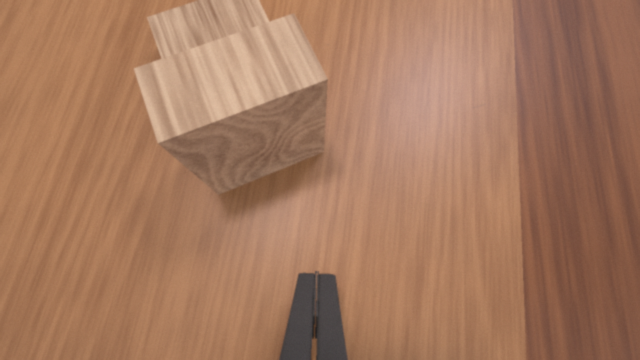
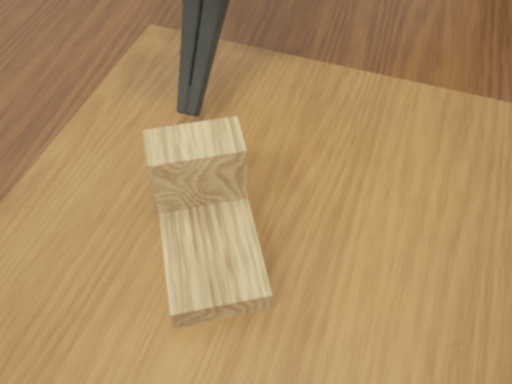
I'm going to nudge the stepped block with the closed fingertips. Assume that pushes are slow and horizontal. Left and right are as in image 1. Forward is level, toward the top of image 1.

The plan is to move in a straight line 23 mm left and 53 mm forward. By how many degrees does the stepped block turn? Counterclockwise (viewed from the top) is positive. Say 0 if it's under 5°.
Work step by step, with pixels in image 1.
The push goes from (316, 282) to (259, 146).
In image 1, it goes mostly up.
The center of mass is at (238, 92). Projected to the push's height, it's at (241, 98).
The push's line passes through the center of mass.
Pushing up, through the center of mass, slides it with almost no turn.
Answer: 0

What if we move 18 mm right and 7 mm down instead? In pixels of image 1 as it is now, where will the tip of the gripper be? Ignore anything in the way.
(364, 282)
